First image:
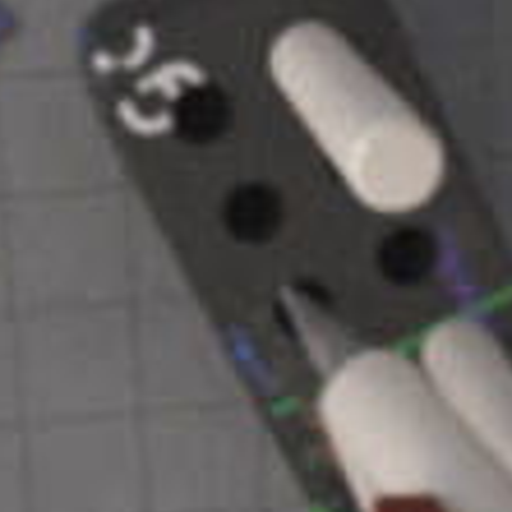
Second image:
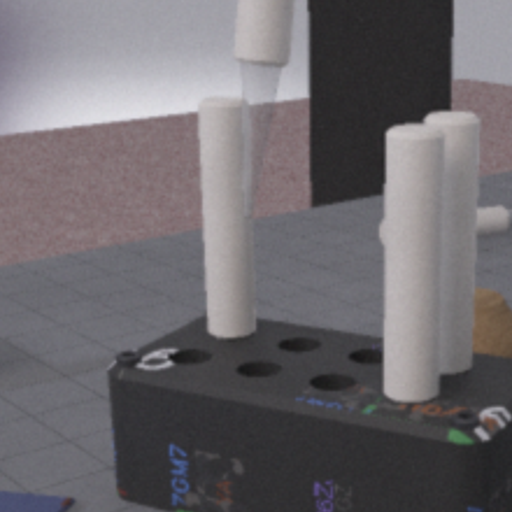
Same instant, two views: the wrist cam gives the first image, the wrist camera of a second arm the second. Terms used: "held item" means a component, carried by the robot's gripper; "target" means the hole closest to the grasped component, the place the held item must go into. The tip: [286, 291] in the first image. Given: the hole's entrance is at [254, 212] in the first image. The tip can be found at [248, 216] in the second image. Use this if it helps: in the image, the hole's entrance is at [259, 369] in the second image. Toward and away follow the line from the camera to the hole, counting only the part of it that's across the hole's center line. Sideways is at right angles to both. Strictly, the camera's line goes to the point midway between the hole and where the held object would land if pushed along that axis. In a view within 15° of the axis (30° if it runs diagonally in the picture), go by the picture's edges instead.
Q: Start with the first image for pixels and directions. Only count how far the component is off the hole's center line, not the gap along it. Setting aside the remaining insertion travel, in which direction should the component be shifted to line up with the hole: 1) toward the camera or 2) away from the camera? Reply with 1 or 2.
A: 2

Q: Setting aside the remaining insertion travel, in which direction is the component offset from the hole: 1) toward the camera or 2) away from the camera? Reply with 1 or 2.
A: 1

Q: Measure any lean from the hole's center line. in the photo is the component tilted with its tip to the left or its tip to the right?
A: left

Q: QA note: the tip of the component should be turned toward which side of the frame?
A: Right
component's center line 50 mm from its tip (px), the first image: [442, 474]
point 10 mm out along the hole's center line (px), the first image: [265, 235]
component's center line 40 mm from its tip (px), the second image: [265, 17]
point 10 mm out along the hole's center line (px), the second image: [257, 325]
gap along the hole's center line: 33.8 mm
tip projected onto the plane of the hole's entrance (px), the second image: [253, 369]
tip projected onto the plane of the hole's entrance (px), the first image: [247, 208]
